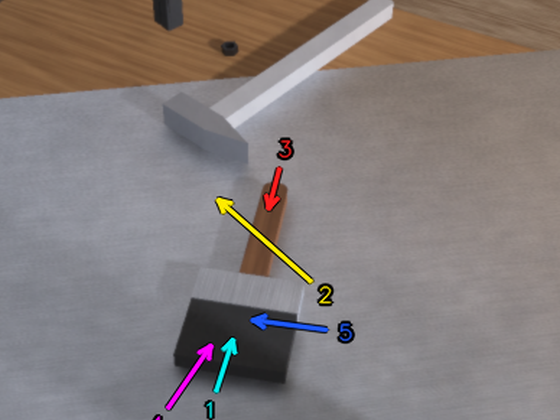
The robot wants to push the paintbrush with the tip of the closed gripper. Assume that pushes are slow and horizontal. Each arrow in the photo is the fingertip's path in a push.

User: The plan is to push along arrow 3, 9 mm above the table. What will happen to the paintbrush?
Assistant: It slides along with almost no turn.
